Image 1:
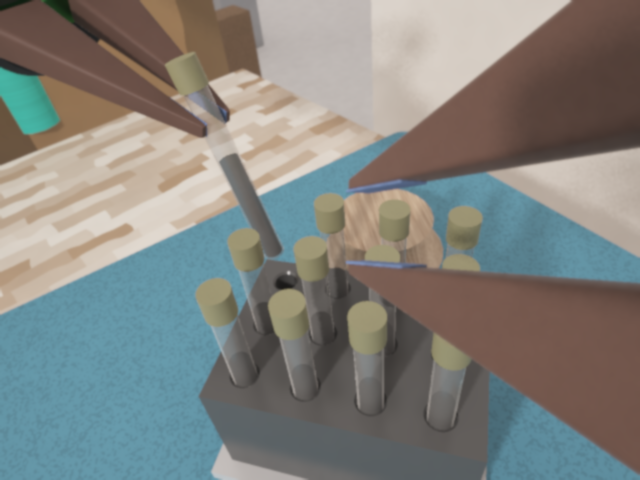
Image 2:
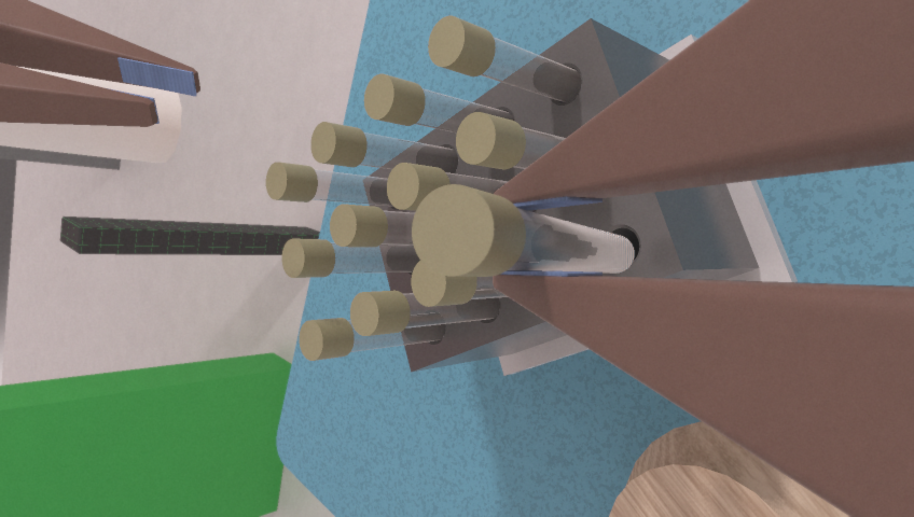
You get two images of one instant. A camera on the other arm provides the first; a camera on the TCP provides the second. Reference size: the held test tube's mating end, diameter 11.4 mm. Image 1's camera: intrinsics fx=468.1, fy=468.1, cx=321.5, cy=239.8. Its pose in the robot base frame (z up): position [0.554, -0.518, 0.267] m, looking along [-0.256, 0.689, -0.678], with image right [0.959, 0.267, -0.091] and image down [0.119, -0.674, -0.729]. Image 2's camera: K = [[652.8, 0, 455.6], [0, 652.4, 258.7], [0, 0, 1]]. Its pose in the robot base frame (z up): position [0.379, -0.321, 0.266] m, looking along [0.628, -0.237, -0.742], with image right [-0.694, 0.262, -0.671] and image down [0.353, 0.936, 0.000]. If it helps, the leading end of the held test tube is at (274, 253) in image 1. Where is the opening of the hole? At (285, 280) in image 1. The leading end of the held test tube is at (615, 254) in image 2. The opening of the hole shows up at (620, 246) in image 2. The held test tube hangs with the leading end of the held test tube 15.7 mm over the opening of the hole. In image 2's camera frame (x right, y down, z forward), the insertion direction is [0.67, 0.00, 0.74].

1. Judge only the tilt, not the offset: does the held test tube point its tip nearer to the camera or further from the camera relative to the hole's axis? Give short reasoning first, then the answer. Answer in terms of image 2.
Tip at (615, 254)
50 mm back along its center line: (564, 246)
If it were straight, that would be at (512, 252)
The difference has a component of 47.8 px nearer to the camera
At about 3.57 px/mm, that's 47.8 / 3.57 = 13.4 mm
Its rear end leans asin(13.4 / 50) = 16° that way, so its tip points further from the camera
Final answer: Further

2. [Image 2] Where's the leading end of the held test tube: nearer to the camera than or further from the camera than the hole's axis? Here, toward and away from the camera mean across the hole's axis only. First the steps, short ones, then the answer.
Image 2: tip at (615, 254), hole at (620, 246)
Image 1: tip at (274, 253), hole at (285, 280)
Let g be the gap along the axis, d the offset away from image 2's camera, and s the offset downward in image 2
s ≈ 2.3 mm
In image 2 it looks 1.3 mm out along the axis: 0.47 g + 0.88 d - 0.01 s = 1.3
In image 1 it looks 15.6 mm out along the axis: 0.68 g - 0.56 d + 0.47 s = 15.6
Solving: g = 15.7 mm, d = -6.9 mm
Final answer: Nearer

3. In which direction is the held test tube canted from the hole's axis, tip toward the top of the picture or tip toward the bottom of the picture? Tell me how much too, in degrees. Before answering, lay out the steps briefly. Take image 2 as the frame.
Tip at (615, 254)
50 mm back along its center line: (564, 246)
If it were straight, that would be at (512, 252)
The difference has a component of 7.3 px toward the top of the picture
At about 4.33 px/mm, that's 7.3 / 4.33 = 1.7 mm
Its rear end leans asin(1.7 / 50) = 2° that way, so its tip points toward the bottom of the picture
Final answer: Down, 2 deg
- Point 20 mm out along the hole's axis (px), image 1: (280, 255)
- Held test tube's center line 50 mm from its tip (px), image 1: (236, 174)
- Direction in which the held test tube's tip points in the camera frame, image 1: [0.32, 0.78, 0.54]
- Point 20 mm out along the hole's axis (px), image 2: (587, 245)
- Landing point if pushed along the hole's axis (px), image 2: (640, 254)
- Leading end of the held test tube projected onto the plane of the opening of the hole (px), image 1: (279, 273)

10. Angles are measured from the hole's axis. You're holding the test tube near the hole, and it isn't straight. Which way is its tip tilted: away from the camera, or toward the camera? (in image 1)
toward

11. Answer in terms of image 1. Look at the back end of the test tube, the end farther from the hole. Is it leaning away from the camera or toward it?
Away
